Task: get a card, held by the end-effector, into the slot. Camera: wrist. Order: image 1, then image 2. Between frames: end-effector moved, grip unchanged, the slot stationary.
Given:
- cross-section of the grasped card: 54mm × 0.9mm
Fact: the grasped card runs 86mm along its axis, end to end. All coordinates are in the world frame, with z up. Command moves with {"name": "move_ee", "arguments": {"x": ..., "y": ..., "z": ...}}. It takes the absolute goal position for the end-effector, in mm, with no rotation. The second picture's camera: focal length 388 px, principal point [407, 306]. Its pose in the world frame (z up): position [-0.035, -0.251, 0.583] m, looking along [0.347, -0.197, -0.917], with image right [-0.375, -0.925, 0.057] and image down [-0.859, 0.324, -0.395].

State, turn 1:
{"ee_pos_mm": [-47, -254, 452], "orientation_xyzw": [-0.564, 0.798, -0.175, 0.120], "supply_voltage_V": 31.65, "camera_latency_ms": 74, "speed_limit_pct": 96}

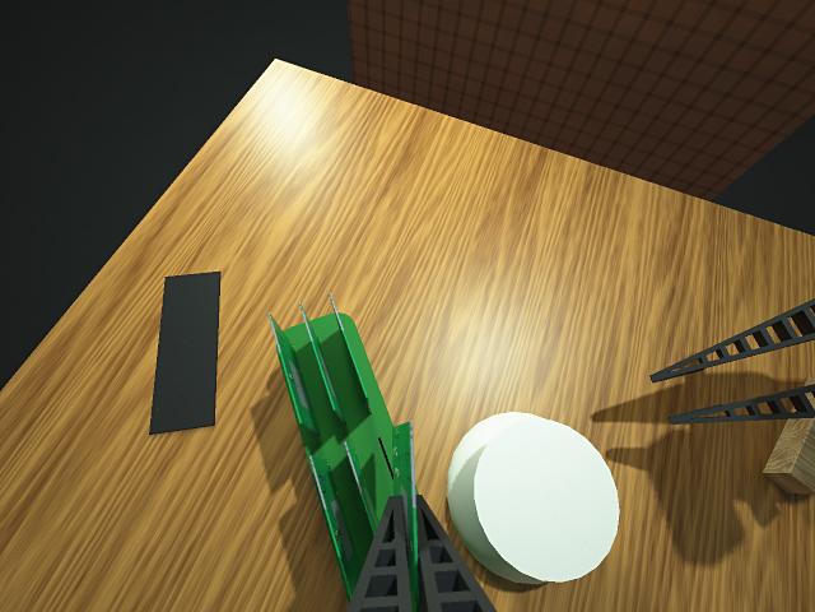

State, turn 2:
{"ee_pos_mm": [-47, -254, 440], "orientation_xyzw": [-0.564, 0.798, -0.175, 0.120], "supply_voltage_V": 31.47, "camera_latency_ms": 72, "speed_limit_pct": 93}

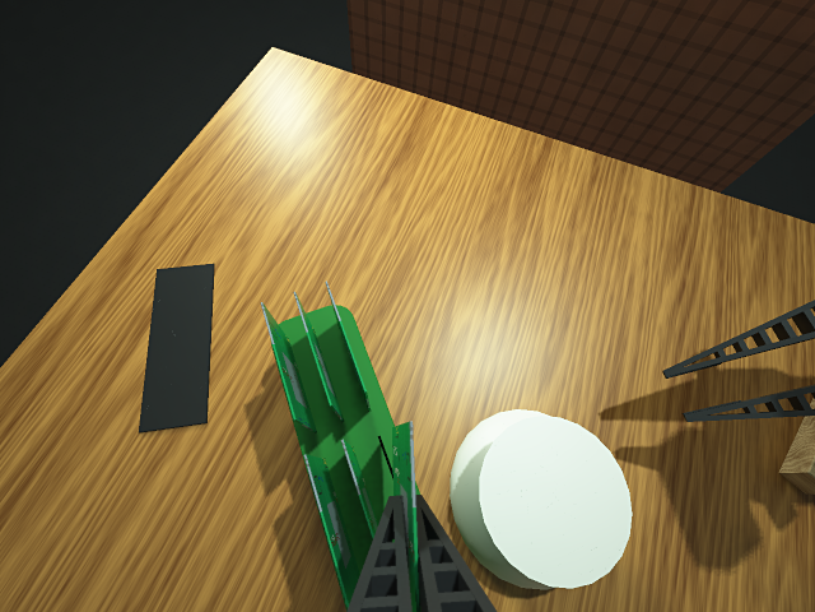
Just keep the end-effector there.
{"name": "move_ee", "arguments": {"x": -47, "y": -254, "z": 440}}
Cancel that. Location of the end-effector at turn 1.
[-47, -254, 452]
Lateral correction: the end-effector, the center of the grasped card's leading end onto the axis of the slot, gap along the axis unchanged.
{"name": "move_ee", "arguments": {"x": -49, "y": -256, "z": 440}}
